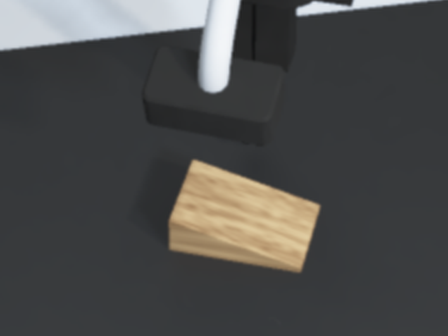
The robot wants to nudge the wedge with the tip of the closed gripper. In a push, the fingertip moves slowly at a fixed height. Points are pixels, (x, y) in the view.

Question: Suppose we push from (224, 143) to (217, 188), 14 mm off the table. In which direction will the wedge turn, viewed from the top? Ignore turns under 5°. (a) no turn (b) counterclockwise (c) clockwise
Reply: b
